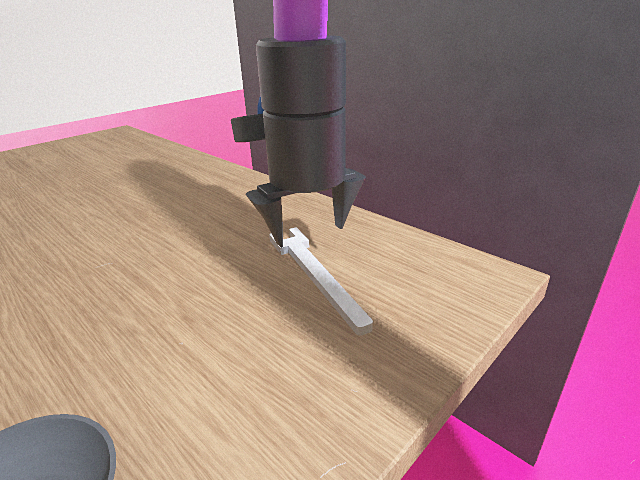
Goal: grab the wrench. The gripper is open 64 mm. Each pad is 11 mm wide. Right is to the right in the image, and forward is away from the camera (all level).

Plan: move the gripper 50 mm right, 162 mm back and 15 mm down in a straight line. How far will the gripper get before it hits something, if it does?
All the way
